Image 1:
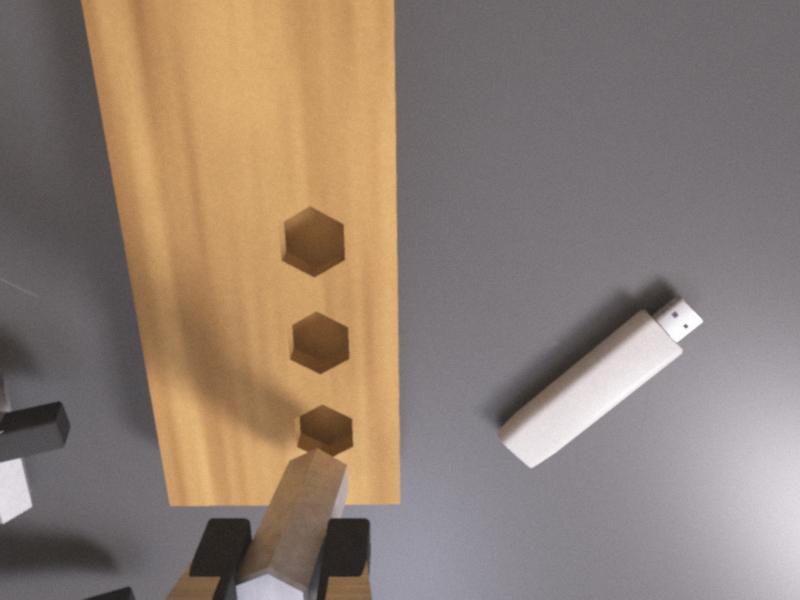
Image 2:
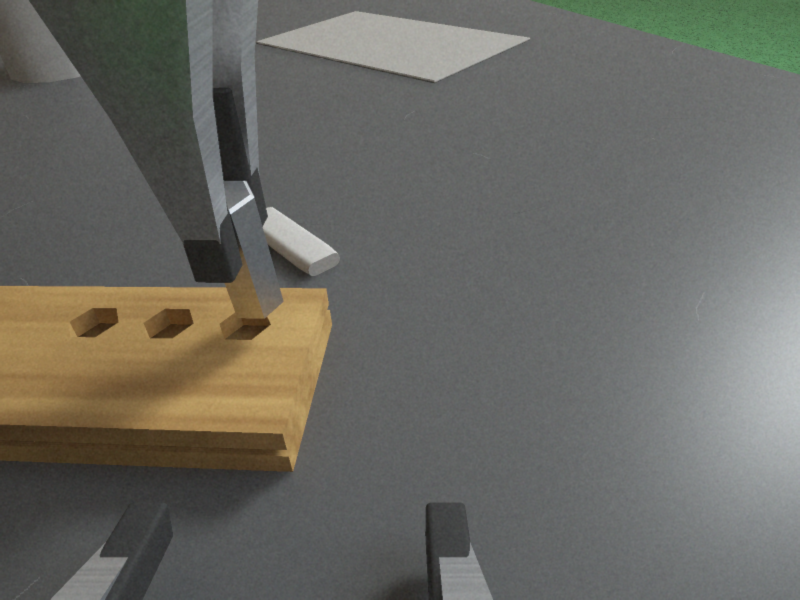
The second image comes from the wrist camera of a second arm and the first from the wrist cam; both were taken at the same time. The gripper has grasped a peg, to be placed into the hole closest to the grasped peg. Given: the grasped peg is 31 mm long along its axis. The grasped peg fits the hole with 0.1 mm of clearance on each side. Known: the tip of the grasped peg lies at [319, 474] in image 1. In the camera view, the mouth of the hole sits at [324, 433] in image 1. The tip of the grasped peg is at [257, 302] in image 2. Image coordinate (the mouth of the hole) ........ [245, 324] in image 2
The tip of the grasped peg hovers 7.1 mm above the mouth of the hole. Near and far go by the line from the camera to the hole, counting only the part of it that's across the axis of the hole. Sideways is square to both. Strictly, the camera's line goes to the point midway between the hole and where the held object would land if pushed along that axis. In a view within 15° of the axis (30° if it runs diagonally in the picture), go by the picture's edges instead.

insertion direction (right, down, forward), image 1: [0.00, -0.37, 0.93]
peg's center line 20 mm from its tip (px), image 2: [236, 238]
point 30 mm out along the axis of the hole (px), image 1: [303, 539]
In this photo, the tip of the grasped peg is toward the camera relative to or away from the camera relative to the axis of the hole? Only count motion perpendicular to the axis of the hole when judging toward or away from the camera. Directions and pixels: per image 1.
away
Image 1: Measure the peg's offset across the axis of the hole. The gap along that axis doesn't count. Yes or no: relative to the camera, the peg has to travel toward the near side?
Yes
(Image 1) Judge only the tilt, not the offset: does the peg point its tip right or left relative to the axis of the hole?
right
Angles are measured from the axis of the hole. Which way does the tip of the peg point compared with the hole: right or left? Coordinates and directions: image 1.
Right
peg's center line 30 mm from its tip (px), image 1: [273, 597]
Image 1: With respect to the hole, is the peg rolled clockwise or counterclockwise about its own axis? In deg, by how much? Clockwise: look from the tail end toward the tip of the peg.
clockwise, 1 degree
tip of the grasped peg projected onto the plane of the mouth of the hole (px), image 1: [323, 453]
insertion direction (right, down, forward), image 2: [0.05, 0.79, 0.61]
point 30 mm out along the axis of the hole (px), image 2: [215, 219]
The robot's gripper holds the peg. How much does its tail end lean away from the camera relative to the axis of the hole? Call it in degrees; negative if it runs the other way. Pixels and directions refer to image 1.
1
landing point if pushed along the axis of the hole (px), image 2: [263, 325]
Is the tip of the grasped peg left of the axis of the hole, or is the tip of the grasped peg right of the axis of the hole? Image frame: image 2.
right
